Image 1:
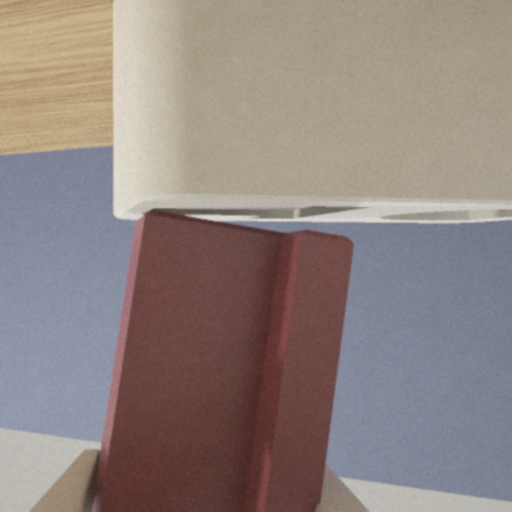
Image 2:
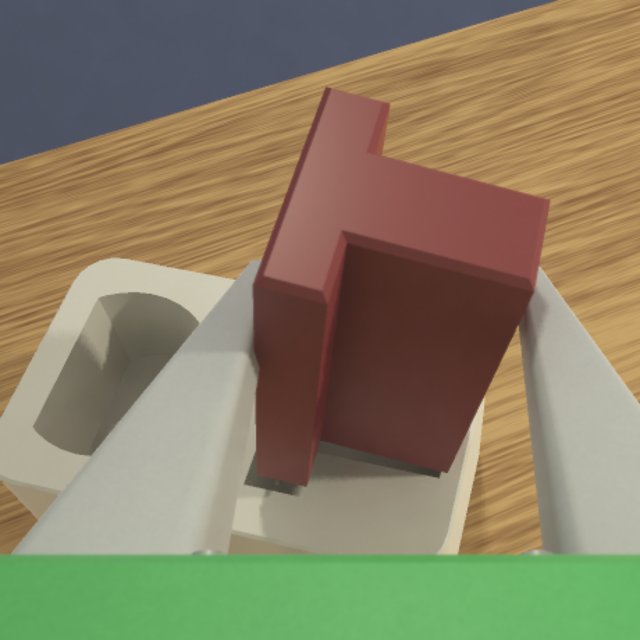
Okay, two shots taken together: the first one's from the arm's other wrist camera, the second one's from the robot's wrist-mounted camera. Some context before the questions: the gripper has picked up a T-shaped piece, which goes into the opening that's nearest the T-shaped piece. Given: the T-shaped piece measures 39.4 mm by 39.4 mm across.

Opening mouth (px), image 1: [240, 212]
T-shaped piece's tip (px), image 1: [230, 227]
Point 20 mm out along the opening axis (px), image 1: [241, 304]
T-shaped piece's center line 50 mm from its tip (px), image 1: [197, 459]
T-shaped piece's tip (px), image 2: [368, 416]
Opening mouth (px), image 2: [359, 420]
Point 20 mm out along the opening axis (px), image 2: [354, 376]
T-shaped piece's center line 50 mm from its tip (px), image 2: [395, 304]
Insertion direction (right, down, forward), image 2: [0.01, 0.55, 0.83]
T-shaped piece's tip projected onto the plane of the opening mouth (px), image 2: [369, 423]
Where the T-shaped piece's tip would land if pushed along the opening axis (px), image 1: [230, 212]
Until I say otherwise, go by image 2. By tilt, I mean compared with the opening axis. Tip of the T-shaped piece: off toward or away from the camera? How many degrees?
Away, 4°
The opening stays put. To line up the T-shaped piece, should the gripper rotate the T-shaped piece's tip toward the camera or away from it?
Rotate the tip 4° toward the camera.
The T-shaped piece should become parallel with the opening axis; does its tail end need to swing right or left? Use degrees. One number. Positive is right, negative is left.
-8
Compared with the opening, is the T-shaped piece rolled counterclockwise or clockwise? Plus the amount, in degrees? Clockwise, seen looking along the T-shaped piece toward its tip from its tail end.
Counterclockwise, 1 deg
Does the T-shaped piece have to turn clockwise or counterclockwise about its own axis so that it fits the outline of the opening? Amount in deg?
Clockwise, 1 deg
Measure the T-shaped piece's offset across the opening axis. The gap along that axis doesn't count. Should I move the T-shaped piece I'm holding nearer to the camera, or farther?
I should move it farther.
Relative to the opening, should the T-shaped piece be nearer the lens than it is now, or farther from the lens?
Farther
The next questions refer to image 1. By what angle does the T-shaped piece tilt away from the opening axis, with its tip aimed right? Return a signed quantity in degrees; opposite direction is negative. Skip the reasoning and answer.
8
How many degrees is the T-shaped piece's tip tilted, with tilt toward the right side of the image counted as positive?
8°
